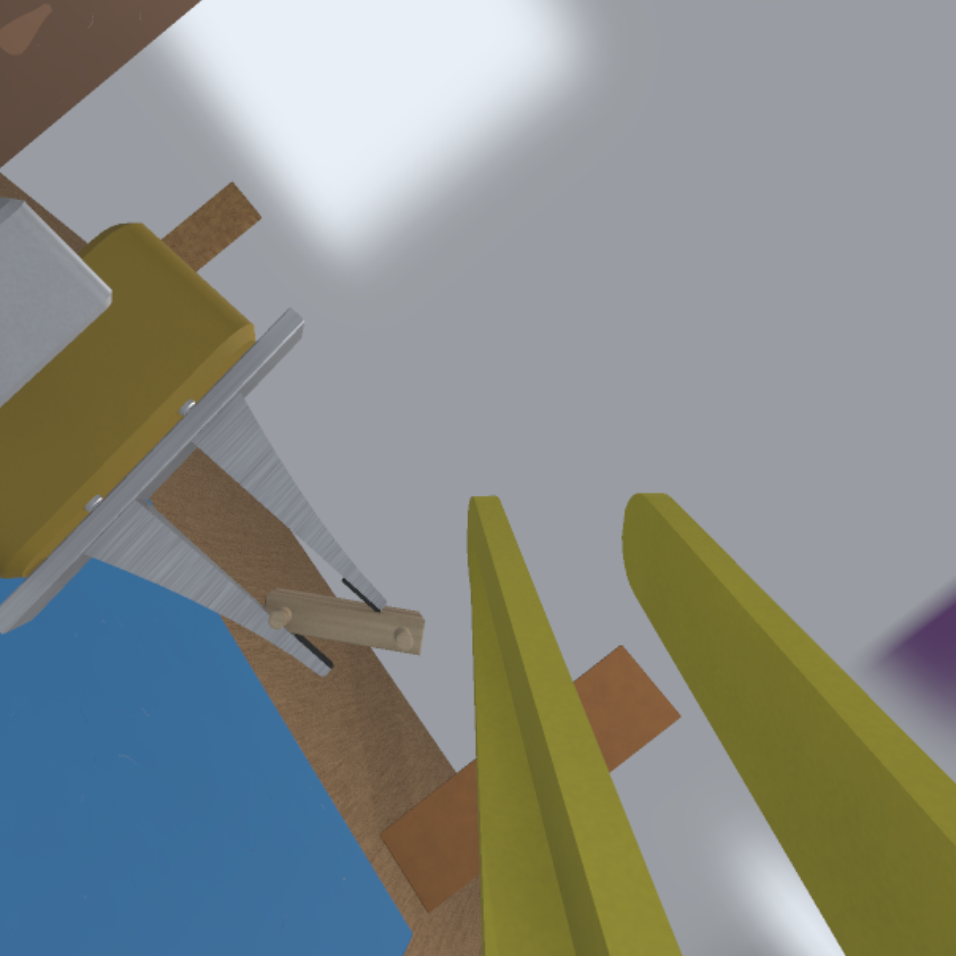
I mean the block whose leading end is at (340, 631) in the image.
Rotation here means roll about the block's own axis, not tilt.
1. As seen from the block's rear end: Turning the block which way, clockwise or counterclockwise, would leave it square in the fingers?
Counterclockwise

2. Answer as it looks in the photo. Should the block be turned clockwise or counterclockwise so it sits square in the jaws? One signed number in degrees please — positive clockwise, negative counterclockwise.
32
